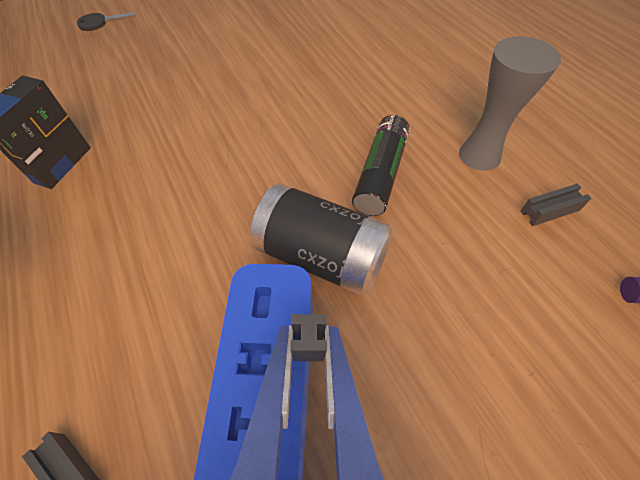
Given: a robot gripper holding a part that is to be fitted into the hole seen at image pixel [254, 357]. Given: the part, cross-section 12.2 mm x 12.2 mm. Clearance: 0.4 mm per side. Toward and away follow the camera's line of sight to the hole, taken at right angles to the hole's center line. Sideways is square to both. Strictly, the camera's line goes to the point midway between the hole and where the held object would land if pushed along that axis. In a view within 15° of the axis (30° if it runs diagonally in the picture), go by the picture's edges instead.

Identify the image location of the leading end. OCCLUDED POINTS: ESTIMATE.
(308, 346)
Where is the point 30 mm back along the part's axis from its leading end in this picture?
(308, 334)
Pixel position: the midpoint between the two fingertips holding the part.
(308, 332)
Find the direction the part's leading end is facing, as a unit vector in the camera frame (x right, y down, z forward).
[-0.02, 0.40, 0.92]
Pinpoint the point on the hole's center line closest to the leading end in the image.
(253, 356)
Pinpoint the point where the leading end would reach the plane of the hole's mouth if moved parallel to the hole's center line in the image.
(308, 348)
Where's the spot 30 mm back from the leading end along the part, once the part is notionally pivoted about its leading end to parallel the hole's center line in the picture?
(305, 321)
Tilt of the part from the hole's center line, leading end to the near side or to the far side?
far side
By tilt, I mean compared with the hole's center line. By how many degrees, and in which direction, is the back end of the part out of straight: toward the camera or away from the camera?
9°, toward the camera
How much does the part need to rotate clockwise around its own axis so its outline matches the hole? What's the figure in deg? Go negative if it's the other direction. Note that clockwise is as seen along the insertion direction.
3
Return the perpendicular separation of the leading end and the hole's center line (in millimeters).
23.5 mm
